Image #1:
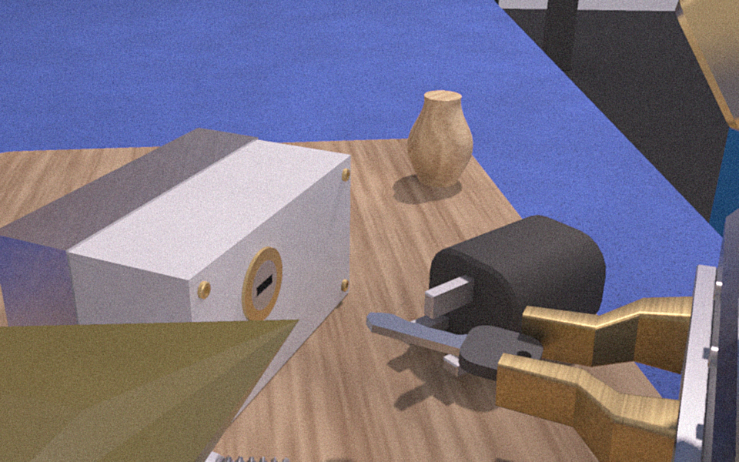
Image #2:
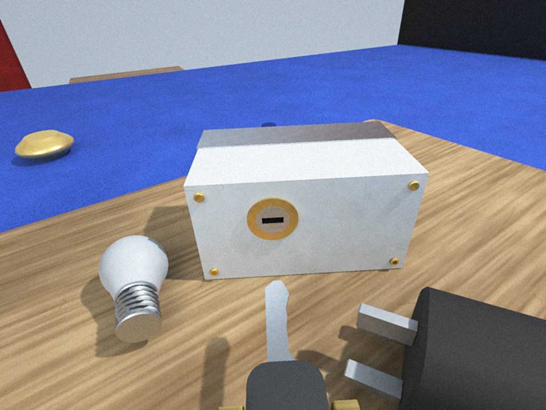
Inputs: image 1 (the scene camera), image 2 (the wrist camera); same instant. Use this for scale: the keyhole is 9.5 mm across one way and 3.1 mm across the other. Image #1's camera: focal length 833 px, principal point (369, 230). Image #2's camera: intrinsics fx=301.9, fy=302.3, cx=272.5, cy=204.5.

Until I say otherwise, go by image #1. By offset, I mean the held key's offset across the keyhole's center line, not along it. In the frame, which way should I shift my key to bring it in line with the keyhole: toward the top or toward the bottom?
top
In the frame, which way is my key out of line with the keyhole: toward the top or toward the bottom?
bottom
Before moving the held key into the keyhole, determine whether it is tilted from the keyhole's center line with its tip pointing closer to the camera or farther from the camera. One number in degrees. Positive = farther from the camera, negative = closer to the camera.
-1
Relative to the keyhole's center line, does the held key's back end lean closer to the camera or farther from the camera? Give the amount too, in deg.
Farther, 1°
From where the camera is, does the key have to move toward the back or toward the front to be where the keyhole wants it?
front
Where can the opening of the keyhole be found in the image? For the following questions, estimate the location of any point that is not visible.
(264, 285)
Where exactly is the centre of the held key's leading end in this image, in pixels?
(368, 318)
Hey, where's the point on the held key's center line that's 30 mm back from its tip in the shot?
(470, 346)
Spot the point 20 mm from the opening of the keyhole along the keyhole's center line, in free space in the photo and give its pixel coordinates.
(326, 299)
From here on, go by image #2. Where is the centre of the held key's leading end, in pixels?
(277, 283)
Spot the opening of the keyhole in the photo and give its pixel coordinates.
(272, 220)
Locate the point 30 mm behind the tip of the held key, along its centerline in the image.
(284, 370)
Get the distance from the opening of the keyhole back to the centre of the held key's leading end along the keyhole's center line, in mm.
33.0 mm
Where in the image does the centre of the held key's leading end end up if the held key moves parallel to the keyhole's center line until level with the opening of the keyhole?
(273, 226)
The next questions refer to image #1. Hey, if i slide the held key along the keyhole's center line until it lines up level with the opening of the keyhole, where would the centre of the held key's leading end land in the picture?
(265, 294)
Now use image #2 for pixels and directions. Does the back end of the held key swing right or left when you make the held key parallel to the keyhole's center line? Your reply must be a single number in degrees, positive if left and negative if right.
0
